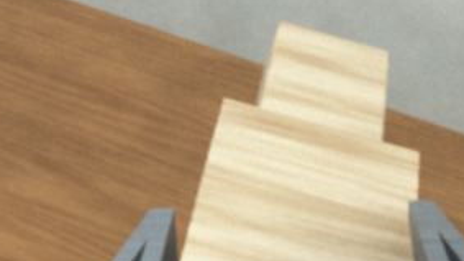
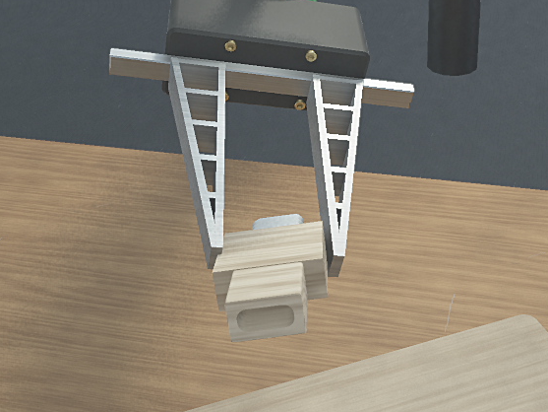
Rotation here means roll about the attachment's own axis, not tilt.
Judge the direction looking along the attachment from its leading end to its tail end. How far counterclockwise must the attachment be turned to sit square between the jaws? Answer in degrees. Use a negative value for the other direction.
-16
